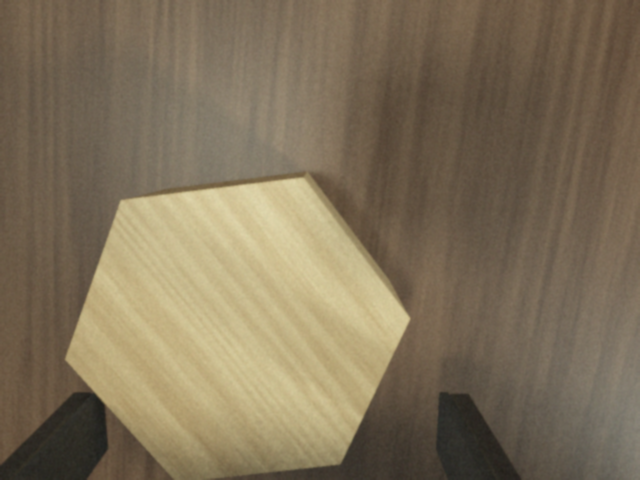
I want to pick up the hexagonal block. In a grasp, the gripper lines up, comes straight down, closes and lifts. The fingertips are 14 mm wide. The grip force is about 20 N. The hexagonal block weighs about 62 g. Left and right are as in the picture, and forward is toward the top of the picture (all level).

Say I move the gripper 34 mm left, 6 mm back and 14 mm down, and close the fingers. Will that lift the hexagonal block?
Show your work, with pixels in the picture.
Open fingertips: [0, 412] and [291, 413]
Their height above the table: 12 mm
Way in: a finger hits the hexagonal block at [288, 429].
Answer: No

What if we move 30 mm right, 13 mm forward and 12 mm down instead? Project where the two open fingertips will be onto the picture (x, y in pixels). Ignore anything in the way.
[249, 342] and [552, 343]
